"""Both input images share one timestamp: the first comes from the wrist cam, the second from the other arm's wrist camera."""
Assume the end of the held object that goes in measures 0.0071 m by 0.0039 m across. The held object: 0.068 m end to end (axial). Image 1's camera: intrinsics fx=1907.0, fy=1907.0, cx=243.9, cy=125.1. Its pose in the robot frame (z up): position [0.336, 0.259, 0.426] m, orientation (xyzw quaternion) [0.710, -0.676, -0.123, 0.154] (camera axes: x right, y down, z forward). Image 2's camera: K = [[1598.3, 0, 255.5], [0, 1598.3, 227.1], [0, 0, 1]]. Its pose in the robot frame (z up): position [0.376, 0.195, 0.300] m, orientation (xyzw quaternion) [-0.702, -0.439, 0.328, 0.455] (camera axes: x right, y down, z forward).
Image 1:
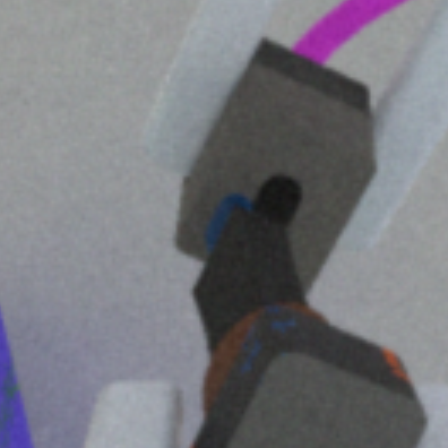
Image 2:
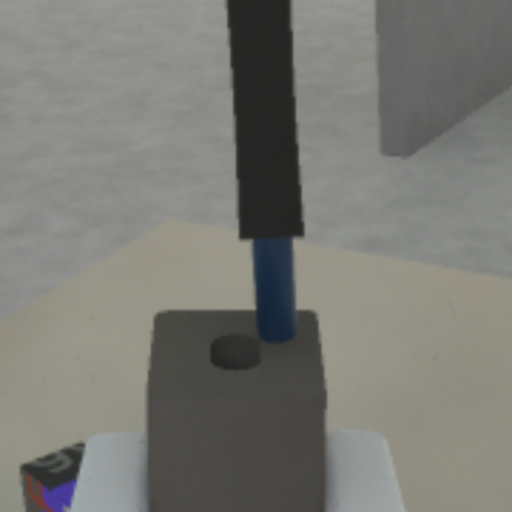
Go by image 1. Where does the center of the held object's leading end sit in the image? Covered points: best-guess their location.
[228, 221]

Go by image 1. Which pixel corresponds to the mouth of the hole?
[274, 206]

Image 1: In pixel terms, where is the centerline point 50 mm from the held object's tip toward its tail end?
[276, 398]

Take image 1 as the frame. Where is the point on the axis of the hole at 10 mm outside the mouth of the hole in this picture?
[273, 244]

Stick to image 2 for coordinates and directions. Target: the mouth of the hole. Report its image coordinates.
[236, 351]

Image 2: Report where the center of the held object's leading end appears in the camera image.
[276, 323]

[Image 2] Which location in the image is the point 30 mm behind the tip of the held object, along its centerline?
[261, 42]

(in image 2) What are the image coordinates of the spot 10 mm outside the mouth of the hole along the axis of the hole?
[235, 255]

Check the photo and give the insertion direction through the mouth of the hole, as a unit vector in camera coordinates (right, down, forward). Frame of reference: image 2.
[0.00, 0.93, 0.36]

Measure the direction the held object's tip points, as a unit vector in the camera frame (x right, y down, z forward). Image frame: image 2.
[0.05, 0.86, 0.50]

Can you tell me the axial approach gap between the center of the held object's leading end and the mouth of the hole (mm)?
1 mm

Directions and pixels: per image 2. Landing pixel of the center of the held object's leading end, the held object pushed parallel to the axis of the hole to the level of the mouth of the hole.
[276, 336]

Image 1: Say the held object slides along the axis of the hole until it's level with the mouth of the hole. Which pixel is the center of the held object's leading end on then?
[229, 216]

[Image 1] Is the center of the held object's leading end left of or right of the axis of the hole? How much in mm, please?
Left, 5 mm

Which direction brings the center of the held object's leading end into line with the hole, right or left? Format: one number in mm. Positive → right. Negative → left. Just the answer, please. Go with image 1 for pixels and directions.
5

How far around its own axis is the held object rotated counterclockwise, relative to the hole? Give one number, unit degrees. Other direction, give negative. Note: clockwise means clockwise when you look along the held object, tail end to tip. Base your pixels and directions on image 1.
-0.4

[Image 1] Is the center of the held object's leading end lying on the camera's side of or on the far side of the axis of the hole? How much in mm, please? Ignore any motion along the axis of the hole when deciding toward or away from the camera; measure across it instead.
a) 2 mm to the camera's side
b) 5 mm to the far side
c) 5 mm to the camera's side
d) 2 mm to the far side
d

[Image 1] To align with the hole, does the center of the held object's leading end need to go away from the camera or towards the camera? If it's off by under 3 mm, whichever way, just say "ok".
ok

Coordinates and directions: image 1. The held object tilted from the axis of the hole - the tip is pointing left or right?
Left

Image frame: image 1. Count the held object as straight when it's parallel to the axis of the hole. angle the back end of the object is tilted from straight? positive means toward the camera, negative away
+7.1°

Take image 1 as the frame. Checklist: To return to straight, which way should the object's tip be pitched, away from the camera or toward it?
The tip should be pitched 7.1° toward the camera.
